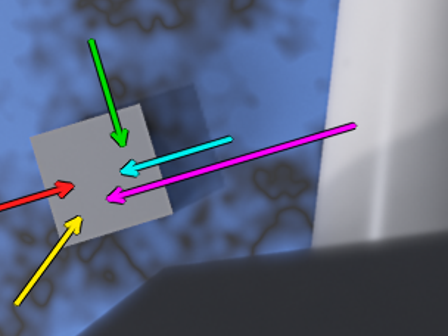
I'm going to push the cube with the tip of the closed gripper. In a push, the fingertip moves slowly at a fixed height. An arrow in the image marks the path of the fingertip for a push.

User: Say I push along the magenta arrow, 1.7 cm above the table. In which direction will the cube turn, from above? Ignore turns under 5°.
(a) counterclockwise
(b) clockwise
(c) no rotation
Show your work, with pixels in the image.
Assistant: The push goes from (353, 125) to (109, 198).
In the image, it goes mostly left.
The center of mass is at (104, 176).
The push's line passes below the center of mass.
Pushing left, below the center of mass, turns it clockwise.
Answer: b
